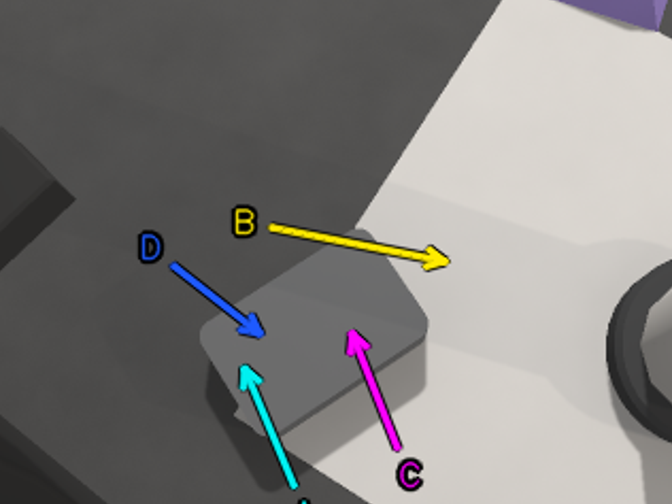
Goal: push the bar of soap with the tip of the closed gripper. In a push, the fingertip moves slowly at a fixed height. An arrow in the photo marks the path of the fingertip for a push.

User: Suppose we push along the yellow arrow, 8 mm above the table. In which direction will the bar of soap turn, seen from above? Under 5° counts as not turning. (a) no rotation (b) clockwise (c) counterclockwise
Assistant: b
